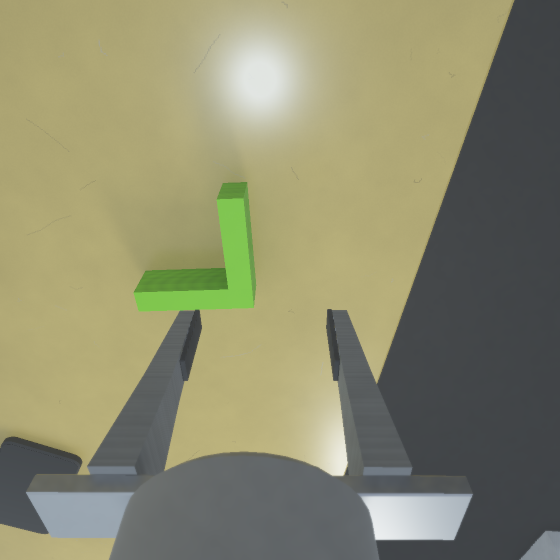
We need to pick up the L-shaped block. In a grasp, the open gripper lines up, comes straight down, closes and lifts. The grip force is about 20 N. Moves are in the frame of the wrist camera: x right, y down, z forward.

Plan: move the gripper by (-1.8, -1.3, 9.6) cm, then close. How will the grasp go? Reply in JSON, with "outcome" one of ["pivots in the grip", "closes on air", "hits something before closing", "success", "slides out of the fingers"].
{"outcome": "hits something before closing"}
